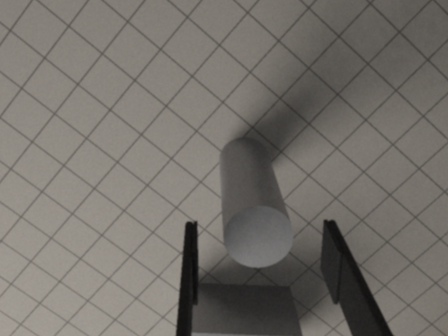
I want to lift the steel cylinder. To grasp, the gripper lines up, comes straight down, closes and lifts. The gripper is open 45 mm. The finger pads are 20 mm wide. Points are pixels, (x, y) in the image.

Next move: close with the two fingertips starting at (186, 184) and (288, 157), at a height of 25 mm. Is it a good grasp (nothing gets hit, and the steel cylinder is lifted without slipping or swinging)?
Yes
